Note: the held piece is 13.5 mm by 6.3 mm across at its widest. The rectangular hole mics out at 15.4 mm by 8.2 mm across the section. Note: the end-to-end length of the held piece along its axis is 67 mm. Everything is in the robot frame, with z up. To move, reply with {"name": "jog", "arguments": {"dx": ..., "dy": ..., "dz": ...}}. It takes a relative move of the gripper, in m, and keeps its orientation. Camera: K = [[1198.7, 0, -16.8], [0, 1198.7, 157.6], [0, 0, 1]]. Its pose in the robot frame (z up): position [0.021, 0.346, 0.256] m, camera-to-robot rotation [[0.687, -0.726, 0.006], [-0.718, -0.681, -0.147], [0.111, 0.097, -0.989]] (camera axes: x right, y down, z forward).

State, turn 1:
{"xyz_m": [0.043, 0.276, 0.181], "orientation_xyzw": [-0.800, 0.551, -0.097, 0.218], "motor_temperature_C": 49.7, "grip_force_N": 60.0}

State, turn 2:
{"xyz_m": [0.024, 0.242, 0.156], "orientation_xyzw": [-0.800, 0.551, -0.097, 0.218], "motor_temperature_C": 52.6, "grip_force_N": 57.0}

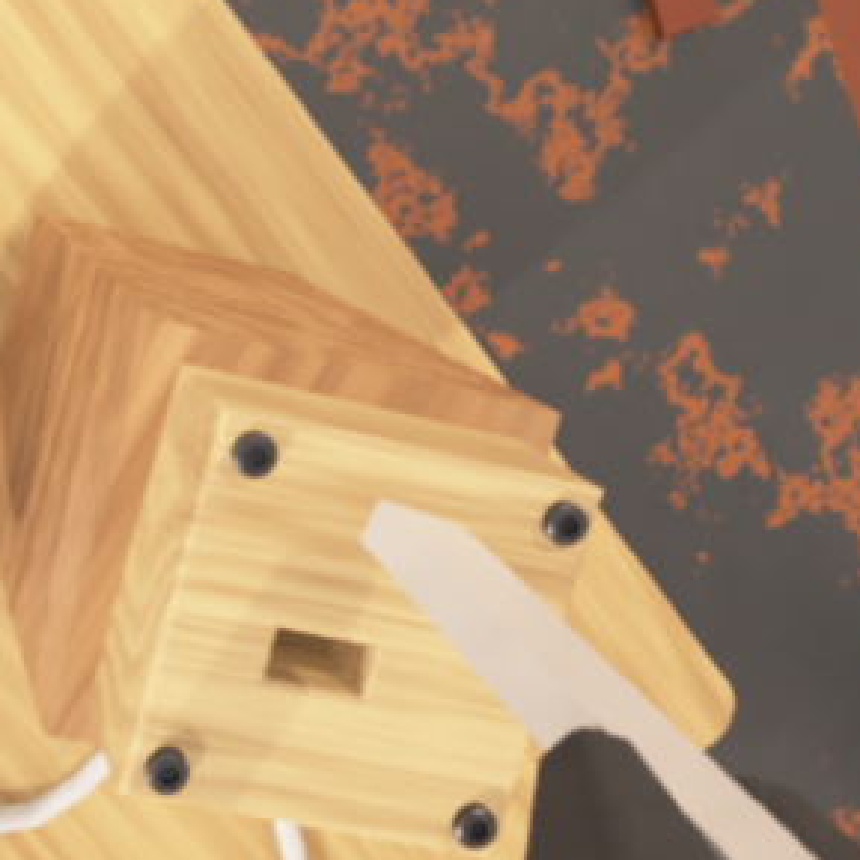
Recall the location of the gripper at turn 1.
[0.043, 0.276, 0.181]

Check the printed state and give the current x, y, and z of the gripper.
[0.024, 0.242, 0.156]

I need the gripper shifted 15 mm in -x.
{"name": "jog", "arguments": {"dx": -0.015, "dy": 0.000, "dz": 0.000}}
